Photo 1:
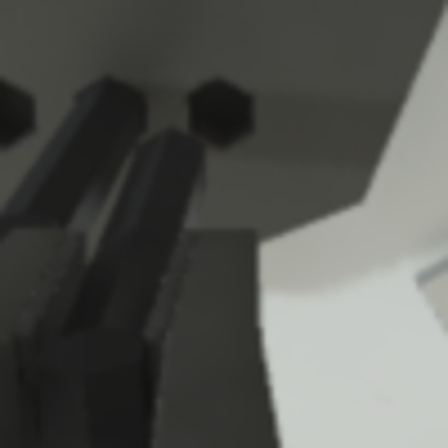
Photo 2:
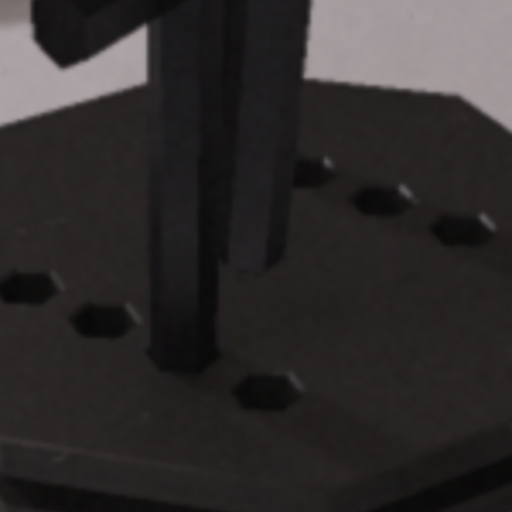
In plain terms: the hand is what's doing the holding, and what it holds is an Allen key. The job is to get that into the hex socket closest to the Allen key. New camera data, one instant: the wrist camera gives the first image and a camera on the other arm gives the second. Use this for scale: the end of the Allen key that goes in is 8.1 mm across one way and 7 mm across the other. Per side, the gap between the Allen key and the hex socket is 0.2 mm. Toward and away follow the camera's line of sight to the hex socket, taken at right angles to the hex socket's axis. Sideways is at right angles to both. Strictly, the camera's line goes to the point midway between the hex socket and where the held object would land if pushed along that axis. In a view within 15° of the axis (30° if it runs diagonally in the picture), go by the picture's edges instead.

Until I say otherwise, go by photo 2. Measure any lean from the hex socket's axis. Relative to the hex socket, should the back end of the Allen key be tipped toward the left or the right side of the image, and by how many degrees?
Toward the left side, 3 degrees
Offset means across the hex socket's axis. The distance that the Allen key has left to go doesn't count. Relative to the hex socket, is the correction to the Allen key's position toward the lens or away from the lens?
Toward the lens
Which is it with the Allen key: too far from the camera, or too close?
Too far from the camera, 1.5 mm.
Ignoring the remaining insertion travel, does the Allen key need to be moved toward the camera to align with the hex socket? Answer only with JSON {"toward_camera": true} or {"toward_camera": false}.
{"toward_camera": true}
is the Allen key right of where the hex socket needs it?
no
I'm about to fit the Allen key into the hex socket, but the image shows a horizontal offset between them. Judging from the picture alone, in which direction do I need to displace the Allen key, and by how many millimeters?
Right, 2.7 mm.
